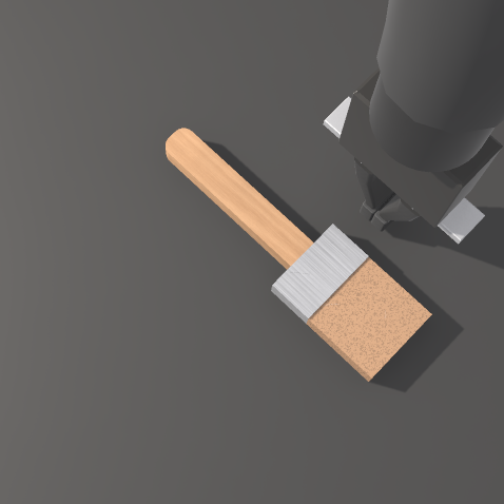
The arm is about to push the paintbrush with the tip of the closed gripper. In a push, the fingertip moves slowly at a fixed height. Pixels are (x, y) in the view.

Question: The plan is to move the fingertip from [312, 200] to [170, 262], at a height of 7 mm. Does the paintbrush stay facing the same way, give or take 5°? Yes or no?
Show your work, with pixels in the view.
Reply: In the view, it goes mostly left.
The center of mass is at [306, 261].
The push's line passes above the center of mass.
Pushing left, above the center of mass, turns it counterclockwise.
Answer: No
